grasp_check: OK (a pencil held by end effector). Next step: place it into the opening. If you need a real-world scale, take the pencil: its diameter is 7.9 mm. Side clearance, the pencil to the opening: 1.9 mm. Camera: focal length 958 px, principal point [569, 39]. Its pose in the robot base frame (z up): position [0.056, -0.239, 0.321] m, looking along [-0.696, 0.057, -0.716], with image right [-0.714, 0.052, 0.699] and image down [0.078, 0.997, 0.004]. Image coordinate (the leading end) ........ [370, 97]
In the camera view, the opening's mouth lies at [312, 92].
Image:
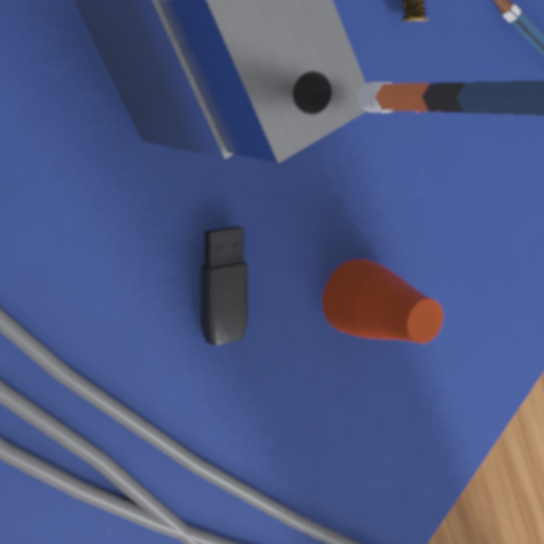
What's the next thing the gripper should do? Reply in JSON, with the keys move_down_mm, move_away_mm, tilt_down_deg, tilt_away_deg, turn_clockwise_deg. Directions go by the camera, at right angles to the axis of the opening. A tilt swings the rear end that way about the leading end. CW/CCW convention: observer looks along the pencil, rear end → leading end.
{"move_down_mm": 0.2, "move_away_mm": -12.4, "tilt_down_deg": 2, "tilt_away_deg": 10, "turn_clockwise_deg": 0}
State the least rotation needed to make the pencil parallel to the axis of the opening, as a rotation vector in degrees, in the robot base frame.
[-4, -9, 0]
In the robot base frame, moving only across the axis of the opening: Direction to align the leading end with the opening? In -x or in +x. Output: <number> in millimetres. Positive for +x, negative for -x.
12.2
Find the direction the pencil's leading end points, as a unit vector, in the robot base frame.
[-0.16, 0.06, -0.98]
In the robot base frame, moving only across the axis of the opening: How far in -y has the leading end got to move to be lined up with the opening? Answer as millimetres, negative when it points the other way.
2.2
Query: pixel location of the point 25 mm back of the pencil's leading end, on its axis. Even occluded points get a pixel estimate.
[410, 97]
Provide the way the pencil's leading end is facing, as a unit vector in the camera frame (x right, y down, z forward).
[-0.57, 0.05, 0.82]
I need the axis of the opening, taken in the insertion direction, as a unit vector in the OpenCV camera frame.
[-0.70, 0.00, 0.72]
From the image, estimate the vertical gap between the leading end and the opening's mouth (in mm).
8.6 mm
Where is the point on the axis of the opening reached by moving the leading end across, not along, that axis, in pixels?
[329, 94]
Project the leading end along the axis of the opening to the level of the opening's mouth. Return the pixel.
[353, 95]
